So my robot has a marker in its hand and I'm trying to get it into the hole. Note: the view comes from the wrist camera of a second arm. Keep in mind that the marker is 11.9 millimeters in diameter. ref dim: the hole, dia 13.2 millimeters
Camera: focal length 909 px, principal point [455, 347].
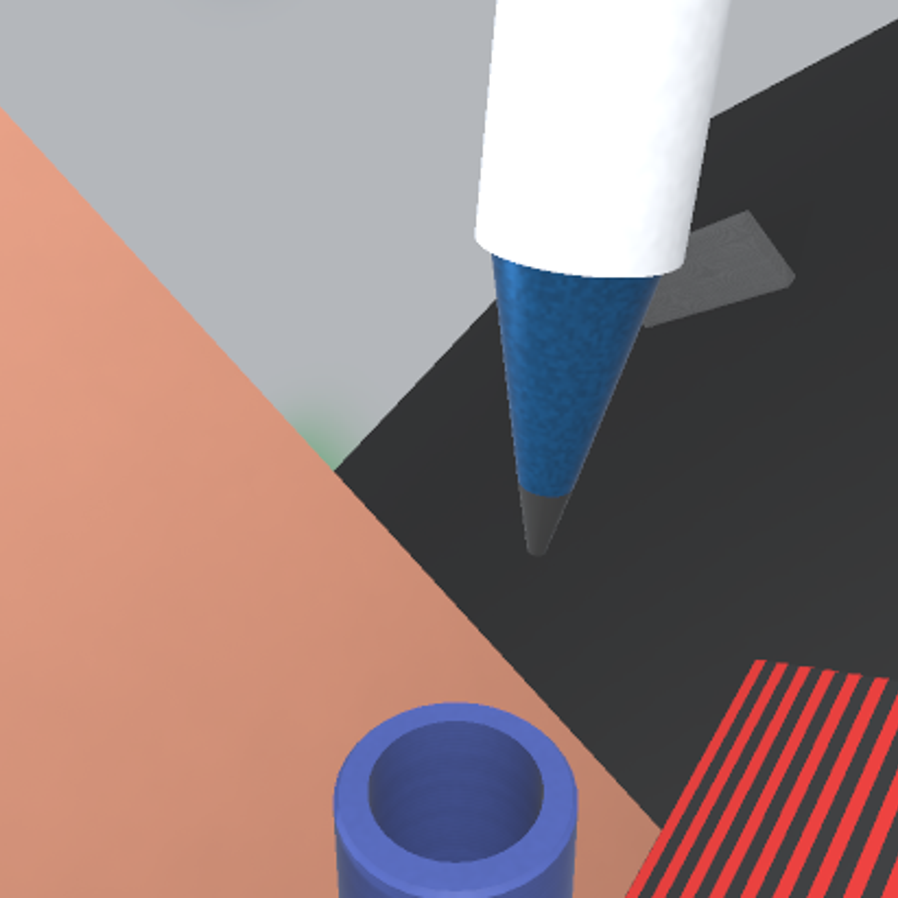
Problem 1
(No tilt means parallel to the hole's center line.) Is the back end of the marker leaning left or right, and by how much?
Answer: Right, 5°

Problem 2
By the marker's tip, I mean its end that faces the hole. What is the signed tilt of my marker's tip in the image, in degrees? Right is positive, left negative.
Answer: -5°

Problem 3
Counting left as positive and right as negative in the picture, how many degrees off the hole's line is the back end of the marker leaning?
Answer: -5°

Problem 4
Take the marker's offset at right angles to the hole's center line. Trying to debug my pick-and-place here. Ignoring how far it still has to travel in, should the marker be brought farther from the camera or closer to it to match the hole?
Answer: Farther

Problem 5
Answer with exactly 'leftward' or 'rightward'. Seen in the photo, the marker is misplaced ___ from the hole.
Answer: rightward

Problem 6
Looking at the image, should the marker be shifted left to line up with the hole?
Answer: Yes

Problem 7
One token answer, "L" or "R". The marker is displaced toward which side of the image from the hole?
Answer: R

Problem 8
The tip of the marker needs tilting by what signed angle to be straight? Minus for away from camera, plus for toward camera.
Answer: +2°

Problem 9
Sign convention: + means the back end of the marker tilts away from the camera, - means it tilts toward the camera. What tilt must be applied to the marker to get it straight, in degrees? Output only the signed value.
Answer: +2

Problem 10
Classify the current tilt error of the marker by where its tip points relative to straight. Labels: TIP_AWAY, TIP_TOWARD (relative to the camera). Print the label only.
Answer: TIP_AWAY
